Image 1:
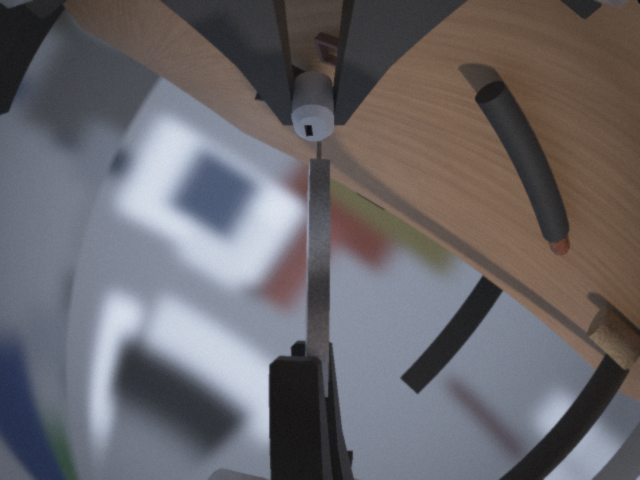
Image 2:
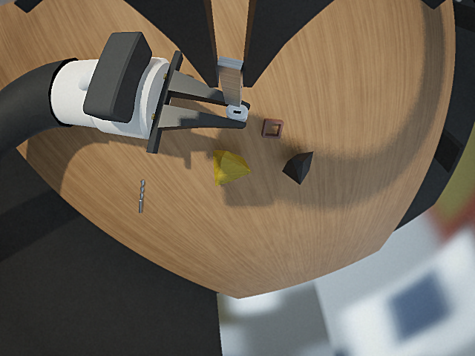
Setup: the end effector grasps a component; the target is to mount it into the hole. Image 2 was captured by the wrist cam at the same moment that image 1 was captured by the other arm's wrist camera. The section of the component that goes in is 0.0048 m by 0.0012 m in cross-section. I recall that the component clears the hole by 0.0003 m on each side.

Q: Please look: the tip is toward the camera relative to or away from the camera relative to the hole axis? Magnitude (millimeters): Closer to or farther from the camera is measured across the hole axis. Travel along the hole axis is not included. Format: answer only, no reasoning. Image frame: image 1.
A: 3 mm toward
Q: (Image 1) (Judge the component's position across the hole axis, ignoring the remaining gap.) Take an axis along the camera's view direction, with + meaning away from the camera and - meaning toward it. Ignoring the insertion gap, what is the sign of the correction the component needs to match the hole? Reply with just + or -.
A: +
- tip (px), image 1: [318, 146]
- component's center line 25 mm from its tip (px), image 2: [232, 92]
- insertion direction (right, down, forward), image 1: [0.01, -0.99, 0.16]
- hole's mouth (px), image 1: [308, 130]
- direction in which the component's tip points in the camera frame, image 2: [0.03, -0.09, 1.00]
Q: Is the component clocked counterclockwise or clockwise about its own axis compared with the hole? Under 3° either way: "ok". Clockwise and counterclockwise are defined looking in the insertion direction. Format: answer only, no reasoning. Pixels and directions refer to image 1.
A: clockwise
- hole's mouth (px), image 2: [237, 112]
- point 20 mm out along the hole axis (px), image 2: [236, 104]
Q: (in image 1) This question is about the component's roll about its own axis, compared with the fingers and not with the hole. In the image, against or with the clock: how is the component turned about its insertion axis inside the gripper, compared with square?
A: with the clock
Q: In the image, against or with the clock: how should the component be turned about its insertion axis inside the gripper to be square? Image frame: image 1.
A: against the clock
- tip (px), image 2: [233, 105]
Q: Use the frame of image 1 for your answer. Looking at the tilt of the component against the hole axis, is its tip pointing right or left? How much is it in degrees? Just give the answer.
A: 0°
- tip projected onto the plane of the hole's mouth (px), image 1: [318, 124]
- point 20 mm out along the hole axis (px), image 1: [307, 195]
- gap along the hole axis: 7 mm
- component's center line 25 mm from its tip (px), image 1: [317, 239]
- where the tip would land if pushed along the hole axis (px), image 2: [233, 108]
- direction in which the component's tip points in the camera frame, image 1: [0.01, -0.99, 0.16]
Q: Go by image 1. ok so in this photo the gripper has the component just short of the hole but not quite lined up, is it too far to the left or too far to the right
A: too far to the right
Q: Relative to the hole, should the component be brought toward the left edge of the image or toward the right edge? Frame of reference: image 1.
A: It should be brought toward the left edge.
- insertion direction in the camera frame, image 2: [0.03, -0.09, 1.00]
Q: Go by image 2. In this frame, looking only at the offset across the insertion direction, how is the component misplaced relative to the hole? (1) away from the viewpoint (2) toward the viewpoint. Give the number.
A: 1
